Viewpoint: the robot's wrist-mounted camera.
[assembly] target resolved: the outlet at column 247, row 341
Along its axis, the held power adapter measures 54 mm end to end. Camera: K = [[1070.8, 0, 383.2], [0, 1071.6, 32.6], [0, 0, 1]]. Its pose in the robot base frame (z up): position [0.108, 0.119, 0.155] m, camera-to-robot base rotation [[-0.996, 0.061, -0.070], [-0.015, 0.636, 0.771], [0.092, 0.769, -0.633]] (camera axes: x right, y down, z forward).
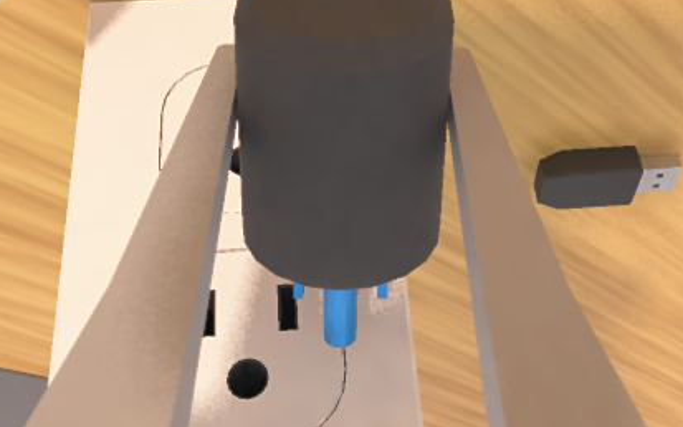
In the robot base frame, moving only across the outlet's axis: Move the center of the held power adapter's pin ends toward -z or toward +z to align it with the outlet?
+z

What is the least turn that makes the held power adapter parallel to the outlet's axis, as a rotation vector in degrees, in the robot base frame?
[-21, 0, 3]

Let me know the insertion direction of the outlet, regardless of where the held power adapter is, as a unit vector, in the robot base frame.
[0.00, 1.00, 0.00]

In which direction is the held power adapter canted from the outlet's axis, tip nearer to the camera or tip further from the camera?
Nearer

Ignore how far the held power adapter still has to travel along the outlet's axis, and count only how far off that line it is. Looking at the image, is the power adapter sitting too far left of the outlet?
No

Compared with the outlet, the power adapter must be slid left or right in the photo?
Left

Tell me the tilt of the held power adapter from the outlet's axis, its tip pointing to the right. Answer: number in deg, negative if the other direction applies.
-4

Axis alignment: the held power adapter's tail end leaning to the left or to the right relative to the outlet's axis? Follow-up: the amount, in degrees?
4° right

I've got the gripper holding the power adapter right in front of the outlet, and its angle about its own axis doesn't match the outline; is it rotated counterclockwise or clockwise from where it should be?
It's rotated 4° clockwise from where it should be.

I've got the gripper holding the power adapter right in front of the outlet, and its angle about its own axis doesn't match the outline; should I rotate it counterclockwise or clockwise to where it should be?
Rotate it 4° counterclockwise.
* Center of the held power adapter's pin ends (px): x=340, y=309
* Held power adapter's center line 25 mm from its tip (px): x=342, y=174
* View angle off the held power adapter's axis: 47°
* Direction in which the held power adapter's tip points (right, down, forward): [-0.03, 0.88, 0.48]
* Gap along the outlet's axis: 6.6 mm
